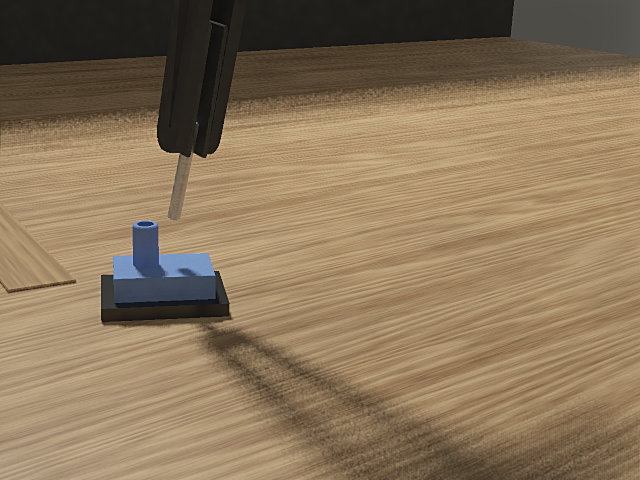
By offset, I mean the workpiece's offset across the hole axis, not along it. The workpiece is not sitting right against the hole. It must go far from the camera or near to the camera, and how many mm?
Near to the camera, by 4.2 mm.
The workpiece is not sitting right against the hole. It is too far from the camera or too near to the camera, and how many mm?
Too far from the camera, by 4.2 mm.
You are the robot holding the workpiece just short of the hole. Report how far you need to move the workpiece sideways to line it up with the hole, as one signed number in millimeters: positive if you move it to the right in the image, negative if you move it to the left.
-9.1 mm
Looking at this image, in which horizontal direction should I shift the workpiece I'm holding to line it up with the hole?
To the left.
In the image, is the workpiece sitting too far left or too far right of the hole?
Right
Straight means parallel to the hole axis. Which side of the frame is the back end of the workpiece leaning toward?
Right
